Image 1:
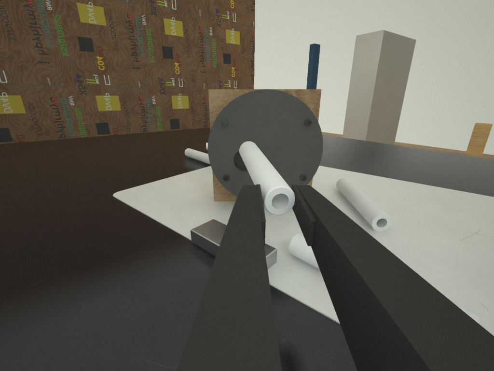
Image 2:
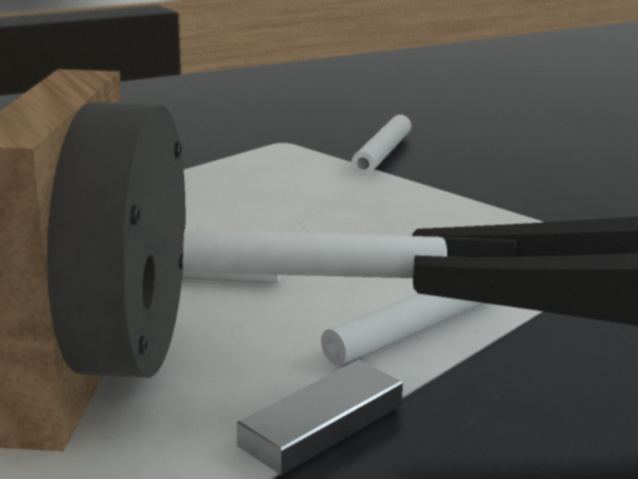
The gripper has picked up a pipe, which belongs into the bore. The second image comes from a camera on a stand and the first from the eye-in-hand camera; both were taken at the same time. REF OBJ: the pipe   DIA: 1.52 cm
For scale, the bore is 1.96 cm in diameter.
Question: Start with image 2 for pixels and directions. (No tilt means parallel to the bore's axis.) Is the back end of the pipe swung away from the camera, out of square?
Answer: Yes

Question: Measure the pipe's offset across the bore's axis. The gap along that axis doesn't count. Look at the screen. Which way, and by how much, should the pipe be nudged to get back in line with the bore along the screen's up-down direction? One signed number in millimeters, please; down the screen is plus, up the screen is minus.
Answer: +12 mm

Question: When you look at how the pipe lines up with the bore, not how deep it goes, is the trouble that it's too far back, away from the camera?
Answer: No
